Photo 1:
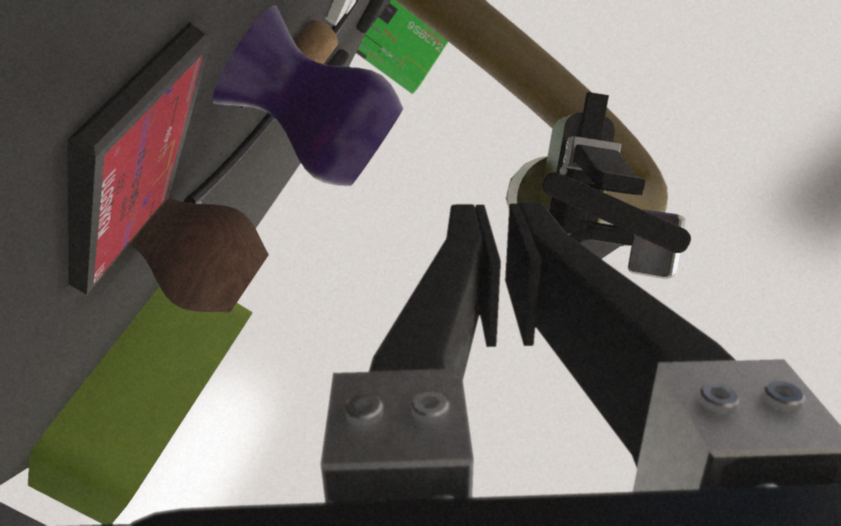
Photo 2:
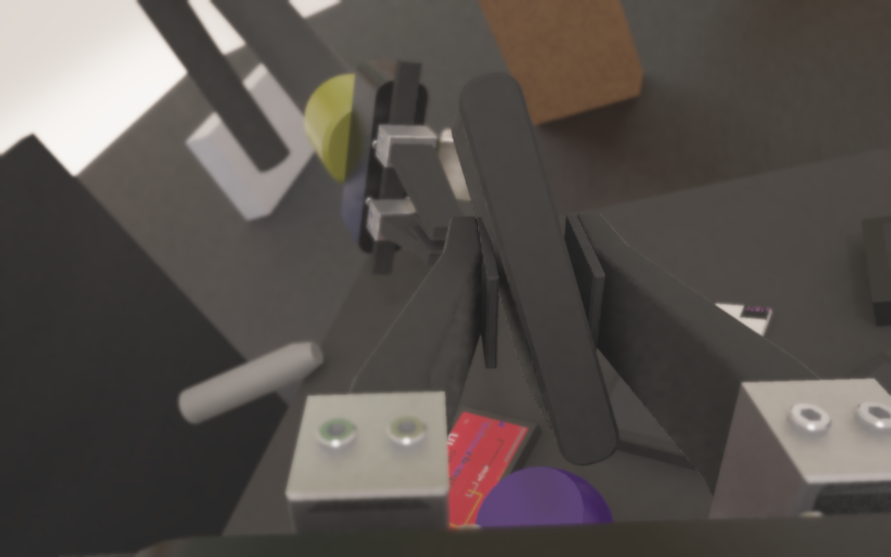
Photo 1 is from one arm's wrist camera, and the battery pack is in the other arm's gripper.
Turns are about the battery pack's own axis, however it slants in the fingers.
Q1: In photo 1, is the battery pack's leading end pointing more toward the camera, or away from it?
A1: toward
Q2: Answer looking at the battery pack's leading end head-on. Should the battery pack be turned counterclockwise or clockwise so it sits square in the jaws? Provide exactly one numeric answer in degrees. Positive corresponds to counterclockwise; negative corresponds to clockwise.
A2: 16
